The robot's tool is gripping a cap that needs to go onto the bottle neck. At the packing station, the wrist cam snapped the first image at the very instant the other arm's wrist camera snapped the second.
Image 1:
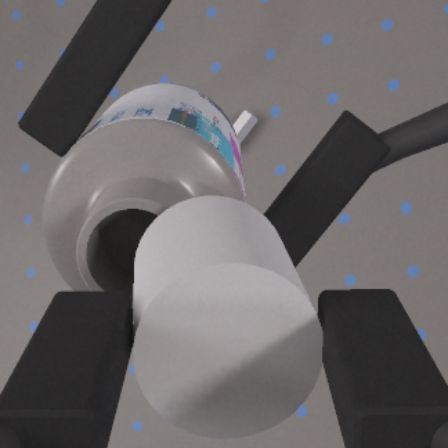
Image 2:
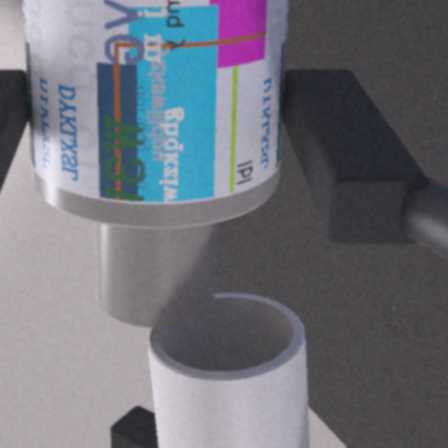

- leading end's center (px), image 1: [210, 269]
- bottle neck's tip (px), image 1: [134, 256]
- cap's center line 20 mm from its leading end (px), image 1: [221, 320]
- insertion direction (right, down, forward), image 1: [0.00, -0.35, 0.94]
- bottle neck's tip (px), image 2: [155, 297]
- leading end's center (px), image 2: [225, 331]
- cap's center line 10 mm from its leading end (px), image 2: [229, 391]
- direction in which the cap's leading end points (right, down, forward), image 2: [-0.09, -0.95, -0.29]
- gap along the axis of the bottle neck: 0.0023 m
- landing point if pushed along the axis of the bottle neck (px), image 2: [225, 317]
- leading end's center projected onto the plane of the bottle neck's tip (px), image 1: [210, 265]

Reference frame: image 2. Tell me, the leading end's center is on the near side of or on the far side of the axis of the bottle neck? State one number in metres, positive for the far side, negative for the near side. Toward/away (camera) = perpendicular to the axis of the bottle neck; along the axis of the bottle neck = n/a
-0.0051

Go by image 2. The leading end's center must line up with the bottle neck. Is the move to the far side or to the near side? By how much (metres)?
0.0051 m to the far side

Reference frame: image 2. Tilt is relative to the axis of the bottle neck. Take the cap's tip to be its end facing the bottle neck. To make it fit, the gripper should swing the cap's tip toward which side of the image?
Right

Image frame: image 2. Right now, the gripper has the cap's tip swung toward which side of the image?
Left

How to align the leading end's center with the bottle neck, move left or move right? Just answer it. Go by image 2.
left

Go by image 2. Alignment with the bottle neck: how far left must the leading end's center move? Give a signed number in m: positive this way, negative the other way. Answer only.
+0.0103

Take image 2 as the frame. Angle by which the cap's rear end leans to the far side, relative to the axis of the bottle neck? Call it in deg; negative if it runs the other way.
-0.7
